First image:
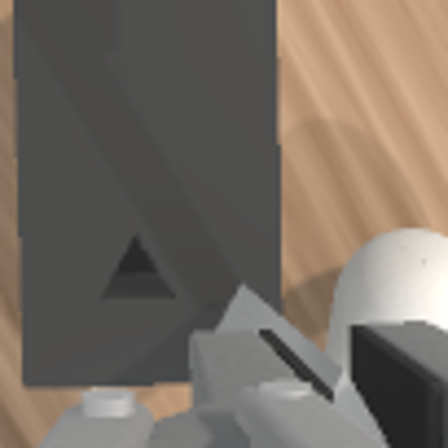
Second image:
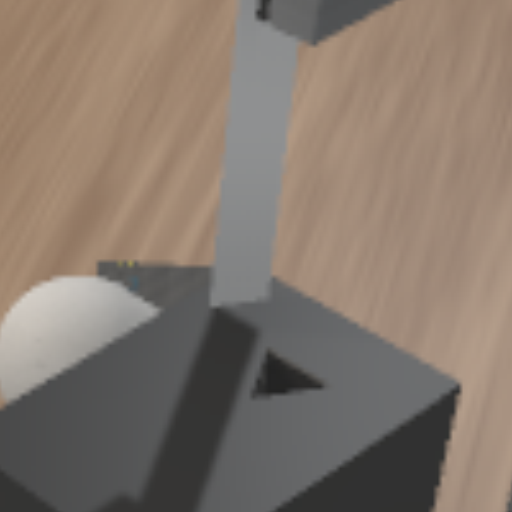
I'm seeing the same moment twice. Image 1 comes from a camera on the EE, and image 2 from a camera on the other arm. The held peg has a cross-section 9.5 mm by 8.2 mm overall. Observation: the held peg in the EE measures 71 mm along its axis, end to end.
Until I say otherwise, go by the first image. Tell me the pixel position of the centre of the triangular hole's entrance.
[136, 276]
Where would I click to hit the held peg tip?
[242, 316]
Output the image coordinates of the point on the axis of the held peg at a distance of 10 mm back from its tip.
[252, 326]
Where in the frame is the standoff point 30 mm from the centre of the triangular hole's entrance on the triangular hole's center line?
[151, 303]
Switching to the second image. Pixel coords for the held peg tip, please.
[233, 293]
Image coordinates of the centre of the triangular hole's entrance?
[283, 377]
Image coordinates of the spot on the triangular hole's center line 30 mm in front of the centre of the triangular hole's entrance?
[306, 214]
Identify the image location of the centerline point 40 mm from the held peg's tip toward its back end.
[256, 69]
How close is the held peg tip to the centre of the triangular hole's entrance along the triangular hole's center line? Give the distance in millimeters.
3.3 mm
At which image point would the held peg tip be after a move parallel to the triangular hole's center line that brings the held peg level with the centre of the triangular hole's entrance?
[231, 309]
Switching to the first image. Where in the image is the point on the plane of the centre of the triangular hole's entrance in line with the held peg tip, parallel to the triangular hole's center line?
[239, 313]
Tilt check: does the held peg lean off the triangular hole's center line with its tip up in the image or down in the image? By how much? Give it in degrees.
0 degrees
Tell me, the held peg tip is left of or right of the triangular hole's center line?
right
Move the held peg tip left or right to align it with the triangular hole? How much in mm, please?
left, 16.9 mm
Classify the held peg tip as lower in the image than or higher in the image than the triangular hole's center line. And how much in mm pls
lower, 6.2 mm
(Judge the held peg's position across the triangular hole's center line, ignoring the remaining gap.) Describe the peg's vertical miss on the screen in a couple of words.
Too far down
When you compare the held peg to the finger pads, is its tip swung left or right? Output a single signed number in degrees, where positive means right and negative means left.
-1
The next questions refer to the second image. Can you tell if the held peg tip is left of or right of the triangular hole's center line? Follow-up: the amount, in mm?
left, 9.2 mm
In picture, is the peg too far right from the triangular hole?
No
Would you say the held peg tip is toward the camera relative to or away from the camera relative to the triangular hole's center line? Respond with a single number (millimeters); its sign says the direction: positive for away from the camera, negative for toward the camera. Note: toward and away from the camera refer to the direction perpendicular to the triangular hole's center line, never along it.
15.5
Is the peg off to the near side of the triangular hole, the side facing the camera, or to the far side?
far
